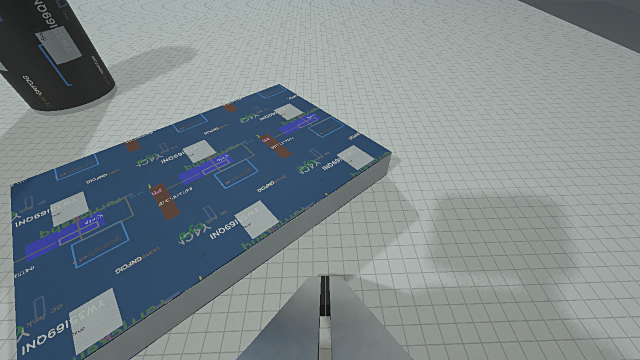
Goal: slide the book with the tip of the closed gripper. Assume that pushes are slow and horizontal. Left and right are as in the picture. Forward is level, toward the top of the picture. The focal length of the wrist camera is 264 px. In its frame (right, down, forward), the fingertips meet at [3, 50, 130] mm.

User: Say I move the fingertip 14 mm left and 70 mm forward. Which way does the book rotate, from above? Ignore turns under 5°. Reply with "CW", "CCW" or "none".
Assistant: CCW
